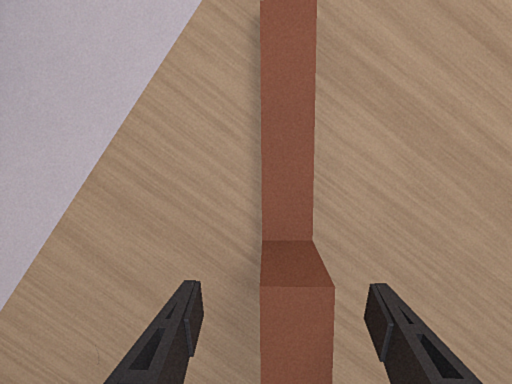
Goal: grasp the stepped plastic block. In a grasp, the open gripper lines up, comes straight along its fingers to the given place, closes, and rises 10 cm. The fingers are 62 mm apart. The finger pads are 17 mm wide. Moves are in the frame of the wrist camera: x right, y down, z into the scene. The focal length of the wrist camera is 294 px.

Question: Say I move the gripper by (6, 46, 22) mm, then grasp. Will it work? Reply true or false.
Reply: false

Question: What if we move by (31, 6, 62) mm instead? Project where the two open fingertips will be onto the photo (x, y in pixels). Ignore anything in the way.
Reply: (273, 270) and (379, 272)

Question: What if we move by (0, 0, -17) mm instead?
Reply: (193, 316) and (386, 320)
